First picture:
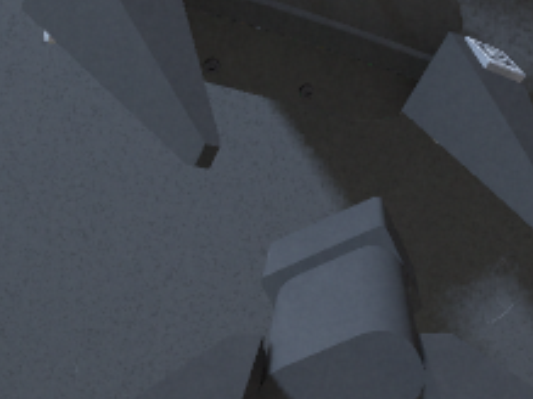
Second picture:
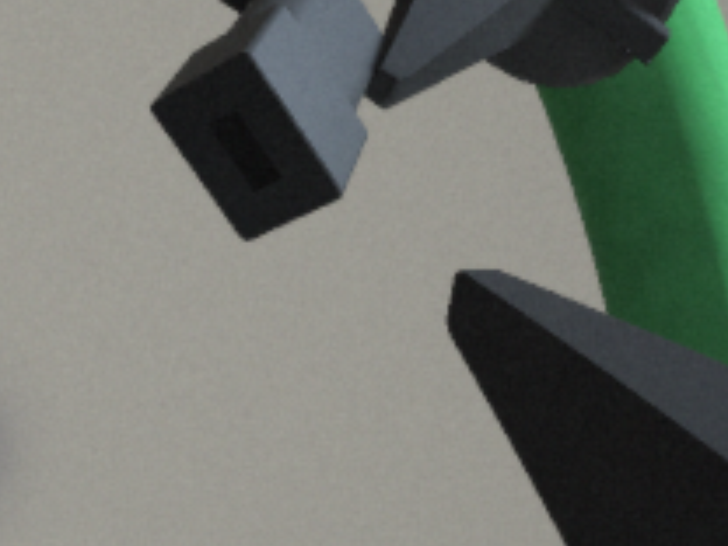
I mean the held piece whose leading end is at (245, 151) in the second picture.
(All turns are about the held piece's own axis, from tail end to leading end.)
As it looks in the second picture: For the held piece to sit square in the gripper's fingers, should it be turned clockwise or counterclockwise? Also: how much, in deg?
Counterclockwise, 25 deg
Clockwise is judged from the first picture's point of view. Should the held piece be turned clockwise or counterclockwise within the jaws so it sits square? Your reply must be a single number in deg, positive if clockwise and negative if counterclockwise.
25
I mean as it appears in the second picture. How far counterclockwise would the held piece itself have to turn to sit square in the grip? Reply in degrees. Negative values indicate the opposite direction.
25
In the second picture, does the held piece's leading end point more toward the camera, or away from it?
Toward
